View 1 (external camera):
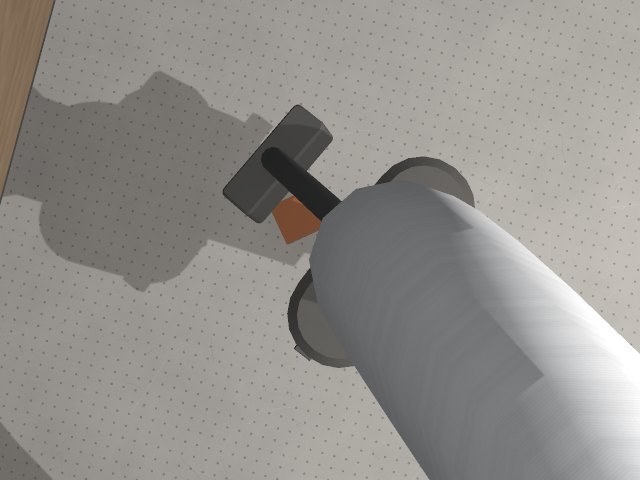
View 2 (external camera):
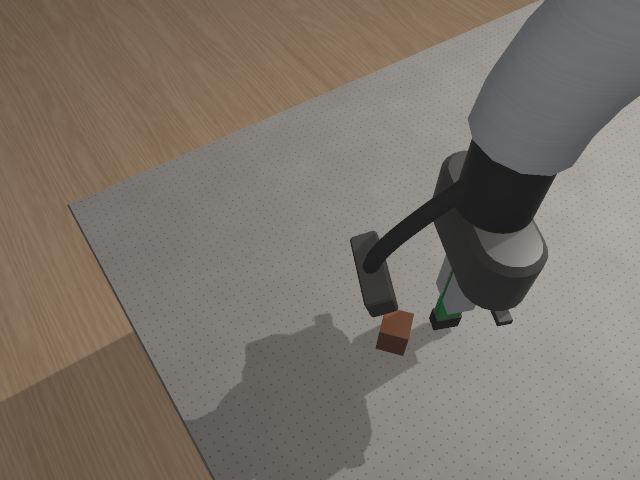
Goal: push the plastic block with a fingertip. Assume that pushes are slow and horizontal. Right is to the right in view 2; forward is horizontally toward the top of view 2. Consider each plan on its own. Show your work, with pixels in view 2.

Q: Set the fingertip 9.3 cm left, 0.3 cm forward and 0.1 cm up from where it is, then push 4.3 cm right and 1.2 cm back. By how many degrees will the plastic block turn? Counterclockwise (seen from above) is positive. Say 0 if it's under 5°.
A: Center of mass: (394, 331)
Path: (347, 318) to (392, 330)
Looking along the push, its line passes 0.6 cm left of the center of mass.
Pushing on the left turns it clockwise.
Answer: -40

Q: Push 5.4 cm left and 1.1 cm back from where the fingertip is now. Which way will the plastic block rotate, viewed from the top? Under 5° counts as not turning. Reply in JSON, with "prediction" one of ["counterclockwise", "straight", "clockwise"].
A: Center of mass: (394, 331)
Path: (443, 322) to (387, 331)
Looking along the push, its line passes 0.6 cm right of the center of mass.
Pushing on the right turns it counterclockwise.
Answer: {"prediction": "counterclockwise"}
